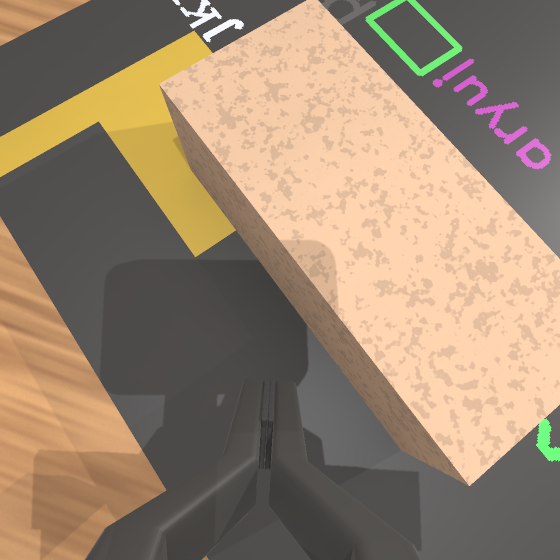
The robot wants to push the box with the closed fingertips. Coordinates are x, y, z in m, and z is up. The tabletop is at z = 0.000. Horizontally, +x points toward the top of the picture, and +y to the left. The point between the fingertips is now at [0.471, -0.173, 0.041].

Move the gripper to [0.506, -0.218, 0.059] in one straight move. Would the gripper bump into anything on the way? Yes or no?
Yes
